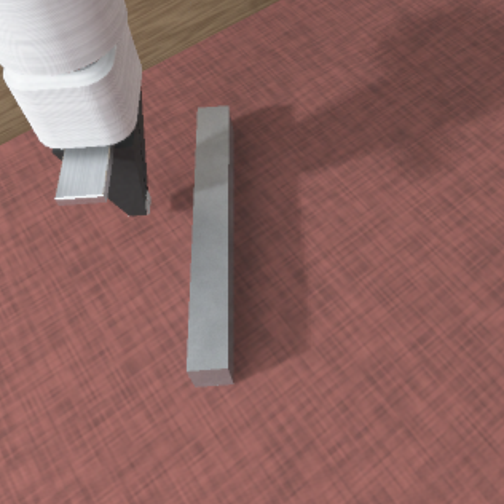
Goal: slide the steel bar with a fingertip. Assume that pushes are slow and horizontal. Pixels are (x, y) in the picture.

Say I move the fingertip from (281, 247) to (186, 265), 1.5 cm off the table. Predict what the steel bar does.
It slides, and turns clockwise by about 20° (seen from above).
